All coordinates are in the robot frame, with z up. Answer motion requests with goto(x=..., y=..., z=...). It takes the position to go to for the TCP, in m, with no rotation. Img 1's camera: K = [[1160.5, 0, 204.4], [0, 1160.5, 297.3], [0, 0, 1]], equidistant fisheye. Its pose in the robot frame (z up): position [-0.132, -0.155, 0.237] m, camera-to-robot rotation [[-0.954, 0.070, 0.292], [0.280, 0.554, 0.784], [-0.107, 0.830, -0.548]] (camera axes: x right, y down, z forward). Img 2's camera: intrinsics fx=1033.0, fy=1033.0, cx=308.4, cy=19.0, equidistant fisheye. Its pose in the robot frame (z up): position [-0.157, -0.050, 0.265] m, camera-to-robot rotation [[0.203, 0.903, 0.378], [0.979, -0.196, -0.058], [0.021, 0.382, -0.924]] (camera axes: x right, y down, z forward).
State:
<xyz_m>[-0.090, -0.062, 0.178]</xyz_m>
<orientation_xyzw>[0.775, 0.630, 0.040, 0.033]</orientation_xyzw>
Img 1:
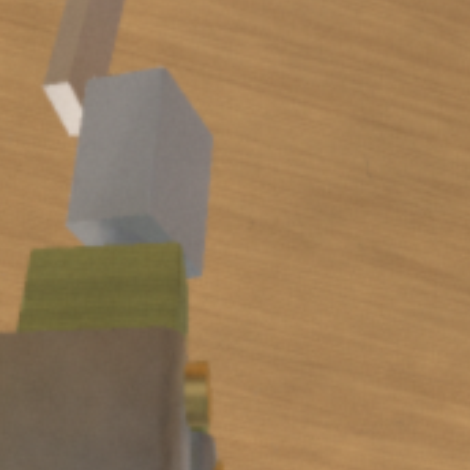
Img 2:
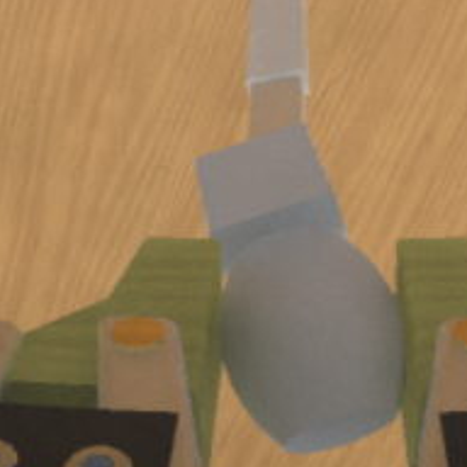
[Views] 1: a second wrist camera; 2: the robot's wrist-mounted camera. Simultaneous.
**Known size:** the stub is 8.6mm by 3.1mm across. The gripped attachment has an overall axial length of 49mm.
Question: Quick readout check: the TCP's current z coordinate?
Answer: 0.178
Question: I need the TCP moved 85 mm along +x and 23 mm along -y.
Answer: goto(x=-0.005, y=-0.085, z=0.178)
